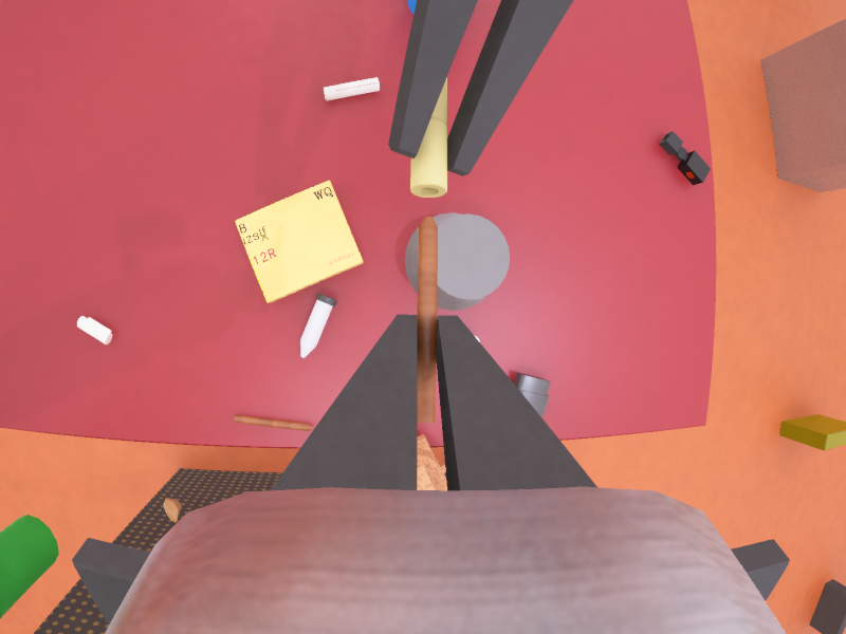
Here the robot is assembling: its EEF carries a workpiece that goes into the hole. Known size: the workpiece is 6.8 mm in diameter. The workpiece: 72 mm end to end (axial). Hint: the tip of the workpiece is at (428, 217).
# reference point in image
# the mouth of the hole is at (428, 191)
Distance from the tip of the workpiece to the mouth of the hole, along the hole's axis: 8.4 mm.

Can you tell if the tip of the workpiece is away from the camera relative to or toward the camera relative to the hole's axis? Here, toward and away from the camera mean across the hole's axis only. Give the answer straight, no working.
away
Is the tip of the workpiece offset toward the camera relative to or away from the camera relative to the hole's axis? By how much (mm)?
away, 4.5 mm
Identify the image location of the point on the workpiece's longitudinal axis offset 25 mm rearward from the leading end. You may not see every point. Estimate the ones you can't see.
(427, 285)
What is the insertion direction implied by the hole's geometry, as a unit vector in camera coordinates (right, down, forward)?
[0.02, -0.99, 0.10]
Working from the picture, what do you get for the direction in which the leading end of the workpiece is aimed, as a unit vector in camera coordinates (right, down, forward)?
[0.02, -0.99, 0.11]
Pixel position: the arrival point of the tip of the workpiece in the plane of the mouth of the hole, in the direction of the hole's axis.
(429, 196)
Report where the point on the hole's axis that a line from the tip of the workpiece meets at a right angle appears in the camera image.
(428, 213)
